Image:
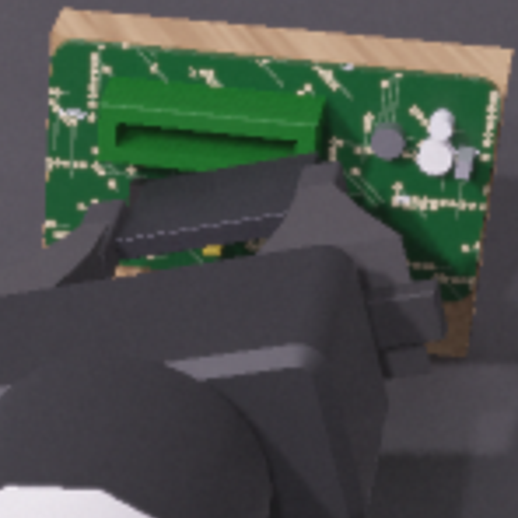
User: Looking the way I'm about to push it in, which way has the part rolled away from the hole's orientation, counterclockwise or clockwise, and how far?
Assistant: Counterclockwise, 18°.

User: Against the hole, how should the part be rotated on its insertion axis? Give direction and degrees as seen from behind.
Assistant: Clockwise 18°

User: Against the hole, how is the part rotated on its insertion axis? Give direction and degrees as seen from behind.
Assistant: Anticlockwise 18°

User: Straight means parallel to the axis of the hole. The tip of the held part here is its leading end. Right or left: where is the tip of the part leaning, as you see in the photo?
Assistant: right

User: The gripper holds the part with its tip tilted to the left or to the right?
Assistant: The tip is tilted to the right.

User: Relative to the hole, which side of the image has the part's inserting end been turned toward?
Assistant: Right

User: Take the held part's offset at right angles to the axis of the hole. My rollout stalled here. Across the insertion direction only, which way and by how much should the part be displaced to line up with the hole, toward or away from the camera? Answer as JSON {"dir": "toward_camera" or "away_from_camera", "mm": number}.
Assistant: {"dir": "toward_camera", "mm": 1.5}

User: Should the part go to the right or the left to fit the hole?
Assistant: It should go to the left.

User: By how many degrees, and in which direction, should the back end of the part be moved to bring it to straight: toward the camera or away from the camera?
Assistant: 4°, away from the camera
